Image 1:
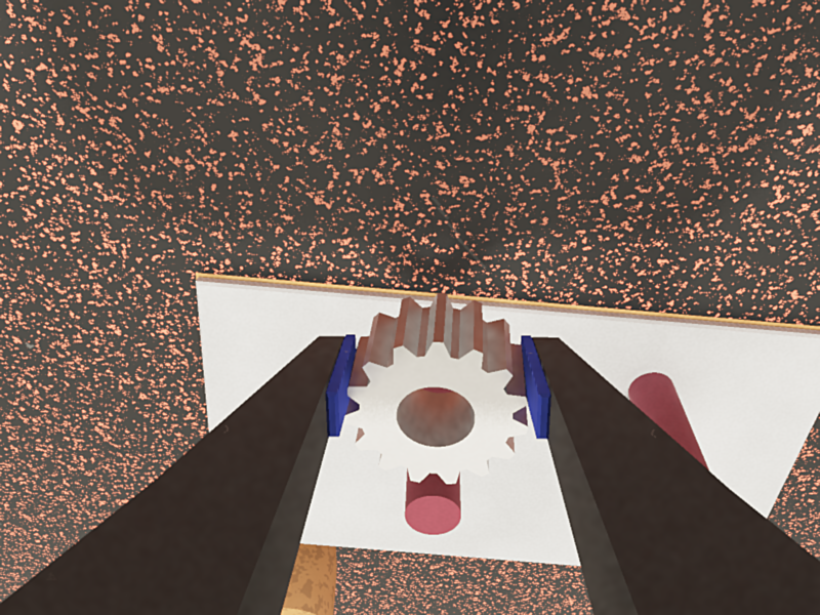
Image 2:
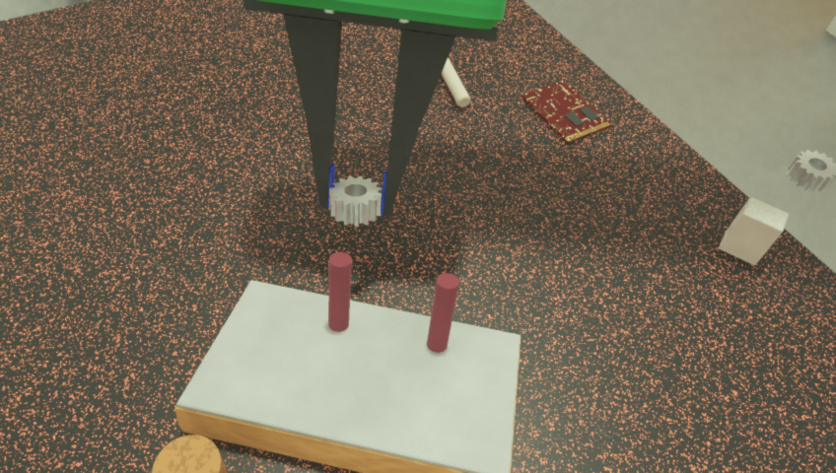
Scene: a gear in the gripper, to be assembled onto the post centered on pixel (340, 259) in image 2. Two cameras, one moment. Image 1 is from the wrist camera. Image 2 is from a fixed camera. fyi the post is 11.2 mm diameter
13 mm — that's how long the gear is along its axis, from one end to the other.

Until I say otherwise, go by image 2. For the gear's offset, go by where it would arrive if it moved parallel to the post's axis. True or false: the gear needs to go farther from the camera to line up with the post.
False
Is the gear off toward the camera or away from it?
away
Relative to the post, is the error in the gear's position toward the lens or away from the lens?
Away from the lens
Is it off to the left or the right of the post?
right
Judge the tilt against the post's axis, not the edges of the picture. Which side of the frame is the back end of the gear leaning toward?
Left
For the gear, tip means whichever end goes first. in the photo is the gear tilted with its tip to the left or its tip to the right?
right
